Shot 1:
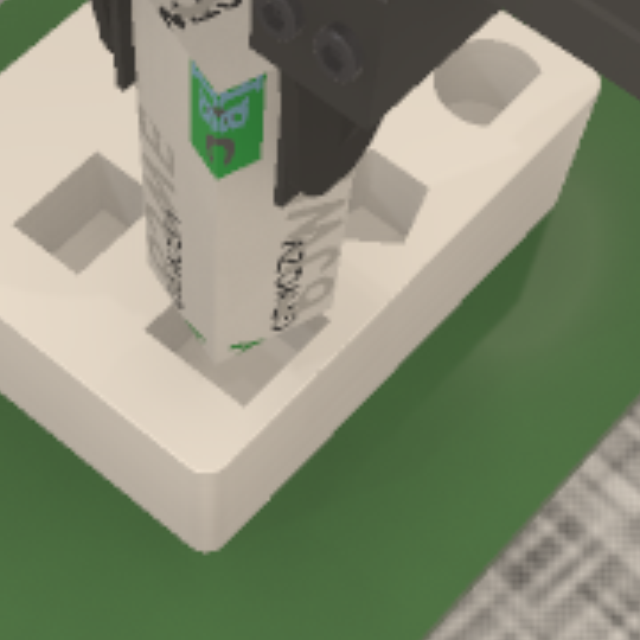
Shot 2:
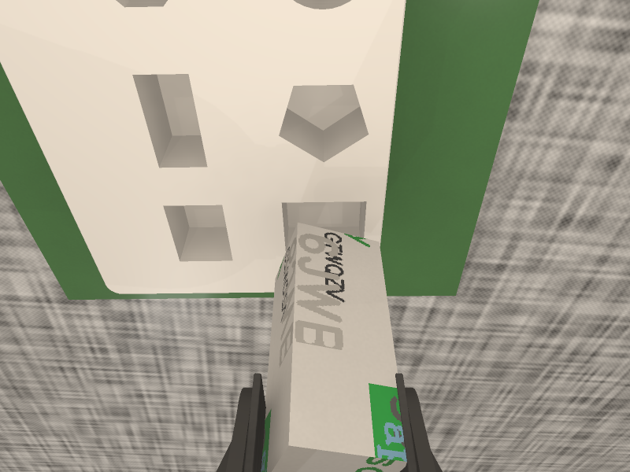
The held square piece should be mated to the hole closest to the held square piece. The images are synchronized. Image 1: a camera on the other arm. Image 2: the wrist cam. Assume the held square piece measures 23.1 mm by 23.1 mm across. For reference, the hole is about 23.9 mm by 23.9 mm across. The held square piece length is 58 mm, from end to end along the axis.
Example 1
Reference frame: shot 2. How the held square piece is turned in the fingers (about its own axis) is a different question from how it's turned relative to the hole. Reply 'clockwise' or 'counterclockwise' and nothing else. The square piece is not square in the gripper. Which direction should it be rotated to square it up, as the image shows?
counterclockwise
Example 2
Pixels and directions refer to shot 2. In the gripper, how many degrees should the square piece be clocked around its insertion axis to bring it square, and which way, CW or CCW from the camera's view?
18° CCW
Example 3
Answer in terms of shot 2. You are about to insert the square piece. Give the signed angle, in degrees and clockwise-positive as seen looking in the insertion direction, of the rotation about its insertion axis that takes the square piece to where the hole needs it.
-19°
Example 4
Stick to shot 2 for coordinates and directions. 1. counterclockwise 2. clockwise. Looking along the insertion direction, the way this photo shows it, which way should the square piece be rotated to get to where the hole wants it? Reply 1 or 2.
1
